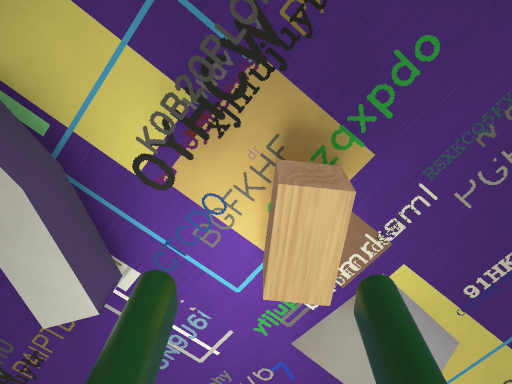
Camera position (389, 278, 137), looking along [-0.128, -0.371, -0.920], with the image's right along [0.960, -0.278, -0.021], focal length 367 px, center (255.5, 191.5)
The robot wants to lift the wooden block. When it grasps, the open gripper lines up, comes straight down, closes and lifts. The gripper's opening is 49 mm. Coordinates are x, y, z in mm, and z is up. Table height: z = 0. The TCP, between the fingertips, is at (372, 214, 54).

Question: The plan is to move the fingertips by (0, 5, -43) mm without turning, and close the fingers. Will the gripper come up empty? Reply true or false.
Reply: true

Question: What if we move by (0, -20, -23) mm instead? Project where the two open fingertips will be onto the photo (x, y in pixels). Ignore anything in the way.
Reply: (212, 296) and (350, 299)

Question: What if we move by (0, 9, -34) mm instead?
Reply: (189, 211) and (327, 213)

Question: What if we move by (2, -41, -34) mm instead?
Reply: (236, 316) and (357, 319)

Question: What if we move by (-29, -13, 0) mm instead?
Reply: (103, 347) and (264, 351)

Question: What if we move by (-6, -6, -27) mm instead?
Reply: (185, 261) and (323, 264)

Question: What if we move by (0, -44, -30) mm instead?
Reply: (233, 332) and (357, 334)

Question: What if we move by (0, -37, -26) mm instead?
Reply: (227, 325) and (356, 328)

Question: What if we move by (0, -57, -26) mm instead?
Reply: (242, 363) and (365, 366)
